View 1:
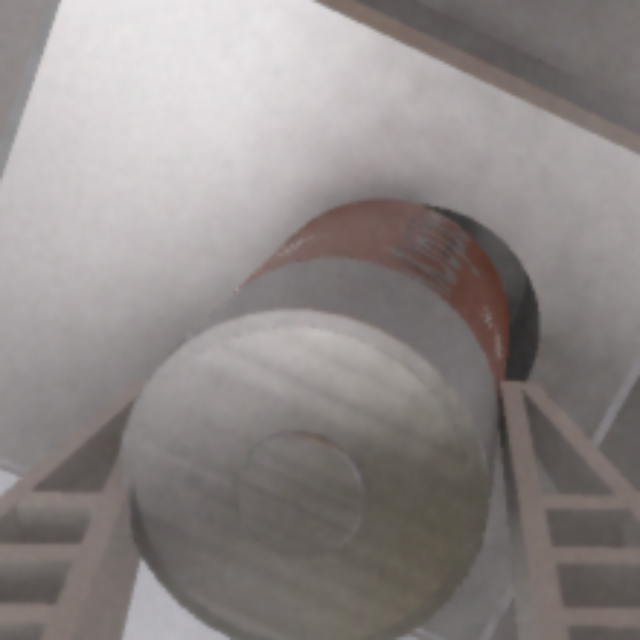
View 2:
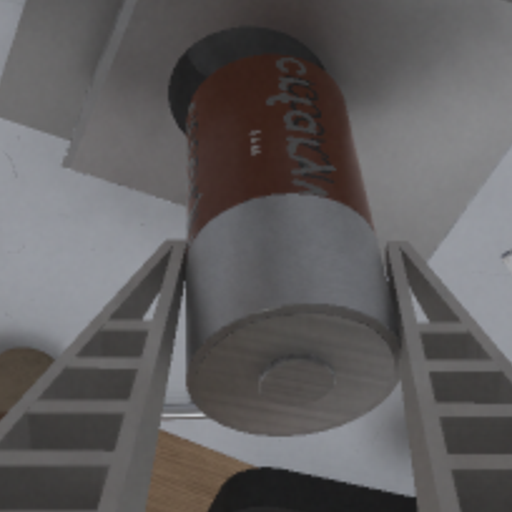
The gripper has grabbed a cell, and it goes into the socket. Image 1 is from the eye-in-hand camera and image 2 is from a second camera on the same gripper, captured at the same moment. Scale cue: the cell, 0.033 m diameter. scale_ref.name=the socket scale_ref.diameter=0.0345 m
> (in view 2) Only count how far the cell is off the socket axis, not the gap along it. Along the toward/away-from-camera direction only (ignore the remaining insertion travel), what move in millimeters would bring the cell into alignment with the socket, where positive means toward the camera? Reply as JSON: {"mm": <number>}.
{"mm": 2.0}
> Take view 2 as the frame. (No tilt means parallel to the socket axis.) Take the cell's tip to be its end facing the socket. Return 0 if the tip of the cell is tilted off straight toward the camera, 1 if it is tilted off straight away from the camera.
0
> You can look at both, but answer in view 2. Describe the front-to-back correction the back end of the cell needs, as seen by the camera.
Leaning toward the camera
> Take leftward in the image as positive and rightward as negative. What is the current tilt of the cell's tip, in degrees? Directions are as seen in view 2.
5°
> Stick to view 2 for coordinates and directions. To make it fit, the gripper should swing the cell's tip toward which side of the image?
Right
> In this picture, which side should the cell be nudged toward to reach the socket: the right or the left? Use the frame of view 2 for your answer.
It should be nudged toward the left.
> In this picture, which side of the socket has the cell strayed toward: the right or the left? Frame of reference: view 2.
It has strayed toward the right.
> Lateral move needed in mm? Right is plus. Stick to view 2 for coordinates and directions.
-3.8 mm
